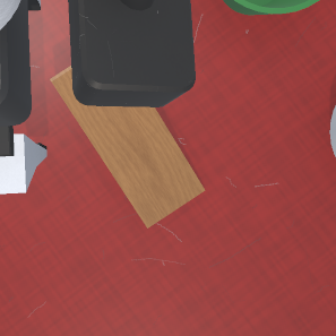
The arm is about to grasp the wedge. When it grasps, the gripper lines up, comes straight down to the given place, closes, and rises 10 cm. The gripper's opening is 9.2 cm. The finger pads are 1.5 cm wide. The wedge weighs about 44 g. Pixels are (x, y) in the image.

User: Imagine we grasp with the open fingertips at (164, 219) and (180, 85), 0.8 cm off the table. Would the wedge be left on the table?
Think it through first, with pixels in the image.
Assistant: Way in: clear.
The fingers overlap it by 0.4 cm from their tips.
They meet a corner or a slope.
That's too steep for friction to hold.
Answer: Yes.
